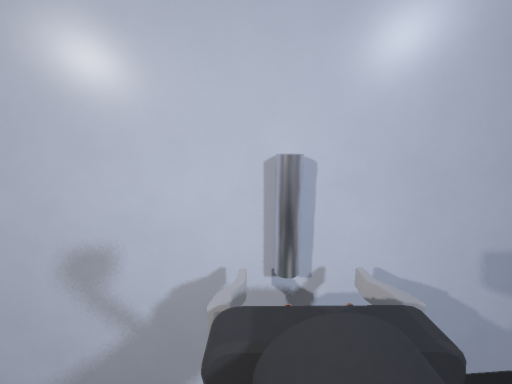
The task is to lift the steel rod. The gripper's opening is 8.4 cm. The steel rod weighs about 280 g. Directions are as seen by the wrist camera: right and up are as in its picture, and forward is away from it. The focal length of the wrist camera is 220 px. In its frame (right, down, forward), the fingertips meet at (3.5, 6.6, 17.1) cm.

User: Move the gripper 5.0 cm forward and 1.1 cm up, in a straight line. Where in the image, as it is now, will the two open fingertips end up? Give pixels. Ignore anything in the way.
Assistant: (249, 247) and (332, 247)

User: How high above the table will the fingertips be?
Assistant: -2.1 cm

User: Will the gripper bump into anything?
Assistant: Yes.
